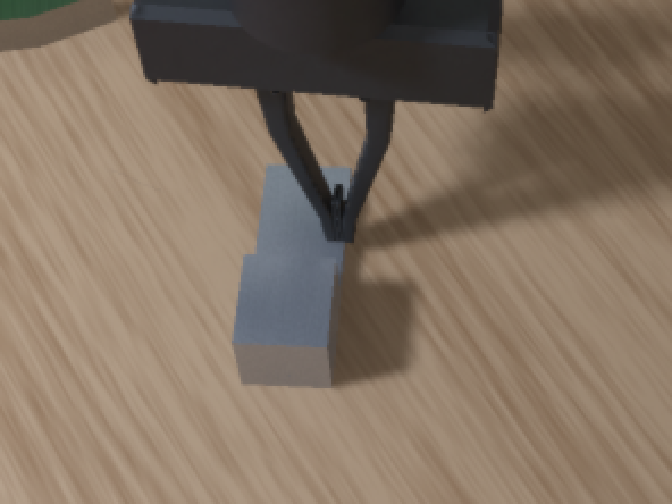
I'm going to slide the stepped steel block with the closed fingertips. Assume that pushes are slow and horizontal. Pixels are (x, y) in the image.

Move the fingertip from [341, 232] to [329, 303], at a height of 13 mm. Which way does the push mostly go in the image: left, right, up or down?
down

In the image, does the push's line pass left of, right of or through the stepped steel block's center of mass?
Right of it

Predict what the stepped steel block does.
It slides, and turns clockwise by about 10° (seen from above).
